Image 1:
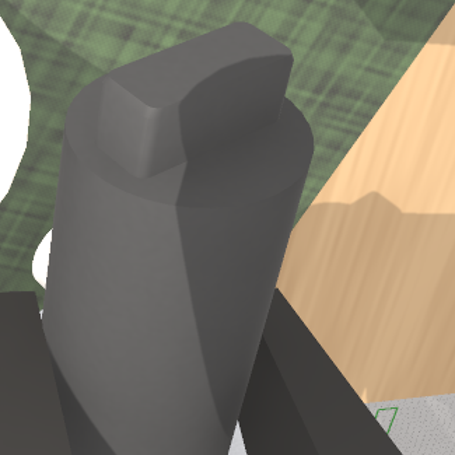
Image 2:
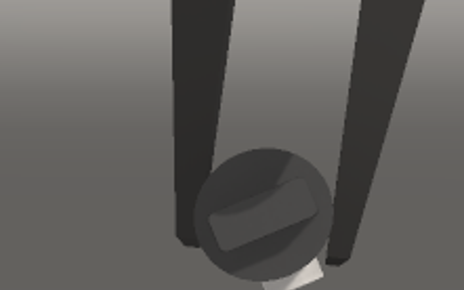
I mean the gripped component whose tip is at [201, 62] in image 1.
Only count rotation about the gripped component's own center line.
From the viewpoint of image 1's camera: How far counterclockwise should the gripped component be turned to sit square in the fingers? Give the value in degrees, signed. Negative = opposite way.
-30.0
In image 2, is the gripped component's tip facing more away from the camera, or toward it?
toward
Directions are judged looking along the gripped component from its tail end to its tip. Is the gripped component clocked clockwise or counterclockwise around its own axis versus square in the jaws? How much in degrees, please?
clockwise, 30.0°
